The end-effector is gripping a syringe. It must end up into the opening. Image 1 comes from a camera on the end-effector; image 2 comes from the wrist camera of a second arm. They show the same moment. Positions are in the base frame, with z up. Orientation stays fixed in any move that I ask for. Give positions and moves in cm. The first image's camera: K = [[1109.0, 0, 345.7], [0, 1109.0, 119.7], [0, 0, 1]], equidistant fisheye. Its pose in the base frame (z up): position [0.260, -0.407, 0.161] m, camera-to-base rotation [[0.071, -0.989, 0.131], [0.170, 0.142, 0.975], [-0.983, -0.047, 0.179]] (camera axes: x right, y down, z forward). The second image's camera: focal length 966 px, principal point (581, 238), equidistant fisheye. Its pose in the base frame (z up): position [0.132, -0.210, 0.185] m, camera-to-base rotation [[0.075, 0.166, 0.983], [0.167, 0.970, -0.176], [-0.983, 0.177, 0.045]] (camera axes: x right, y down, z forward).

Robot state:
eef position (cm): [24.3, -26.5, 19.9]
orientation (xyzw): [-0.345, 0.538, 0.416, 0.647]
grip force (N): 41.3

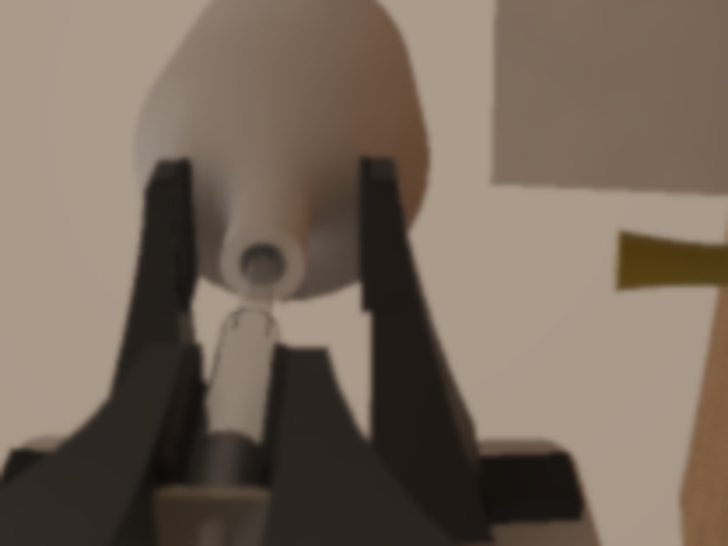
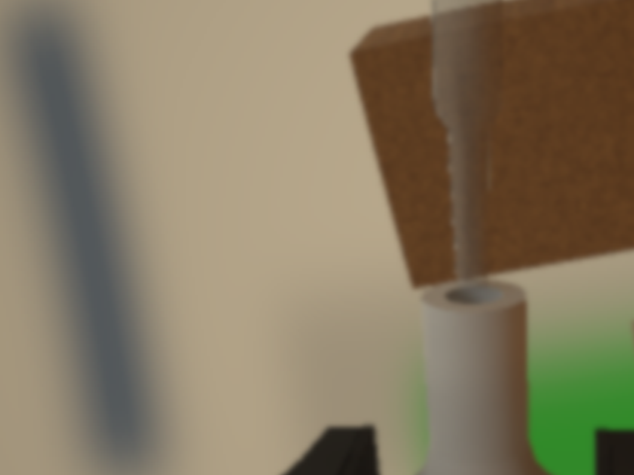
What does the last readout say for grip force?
41.3 N
